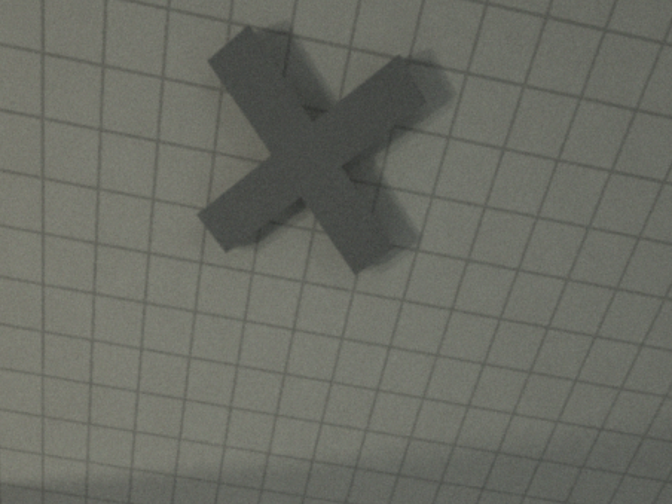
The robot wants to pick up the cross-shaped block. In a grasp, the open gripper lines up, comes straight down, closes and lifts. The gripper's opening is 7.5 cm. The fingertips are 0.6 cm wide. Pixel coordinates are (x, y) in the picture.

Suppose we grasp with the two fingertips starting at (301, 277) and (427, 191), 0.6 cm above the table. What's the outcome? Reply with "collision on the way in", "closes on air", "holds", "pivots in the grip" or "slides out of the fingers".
holds
